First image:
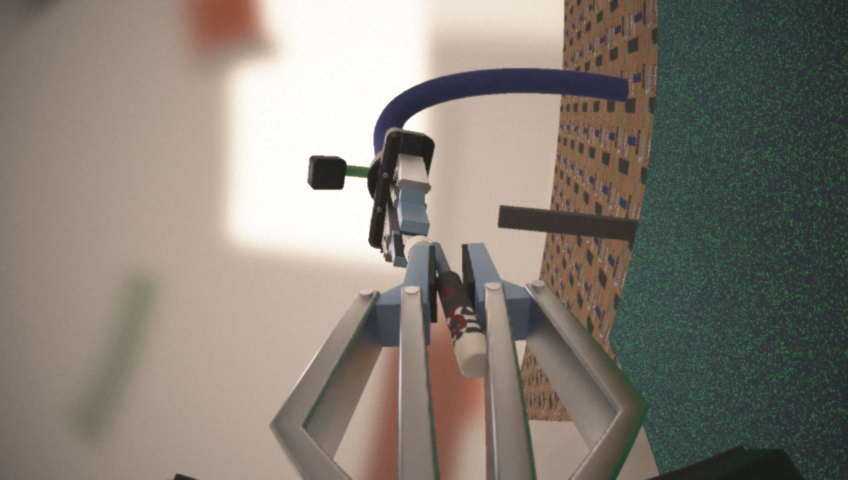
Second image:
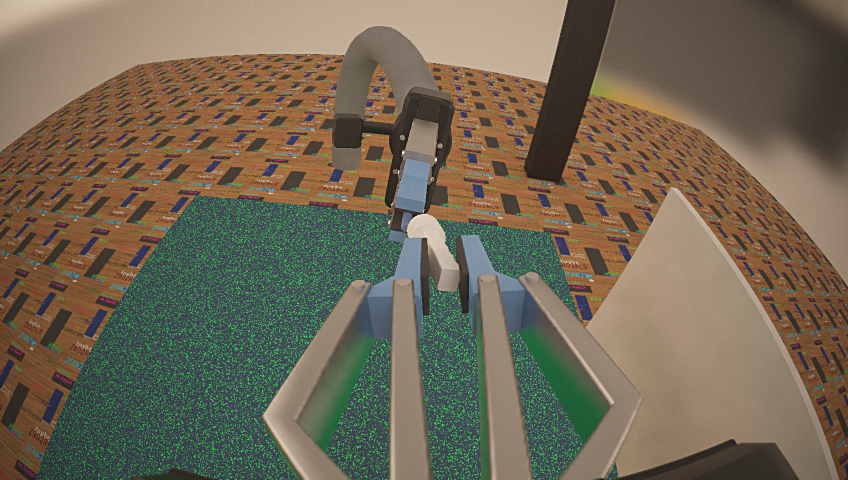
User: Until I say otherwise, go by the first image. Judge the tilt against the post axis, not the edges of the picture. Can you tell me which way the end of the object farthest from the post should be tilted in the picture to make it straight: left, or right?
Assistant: Right
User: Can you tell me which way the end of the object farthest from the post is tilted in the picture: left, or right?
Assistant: Left
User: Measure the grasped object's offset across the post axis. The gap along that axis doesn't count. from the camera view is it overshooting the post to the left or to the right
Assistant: to the left
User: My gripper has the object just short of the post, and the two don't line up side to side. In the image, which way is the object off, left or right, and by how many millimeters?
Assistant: Left, 6.9 mm
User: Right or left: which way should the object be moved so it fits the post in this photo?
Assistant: right
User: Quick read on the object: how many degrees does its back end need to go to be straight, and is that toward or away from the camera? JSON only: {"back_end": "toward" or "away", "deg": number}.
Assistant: {"back_end": "toward", "deg": 9}
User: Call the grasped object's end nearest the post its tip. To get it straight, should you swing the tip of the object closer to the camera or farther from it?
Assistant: farther
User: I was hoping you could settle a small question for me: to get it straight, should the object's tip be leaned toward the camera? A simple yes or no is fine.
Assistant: No
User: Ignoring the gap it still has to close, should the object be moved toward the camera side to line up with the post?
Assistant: Yes
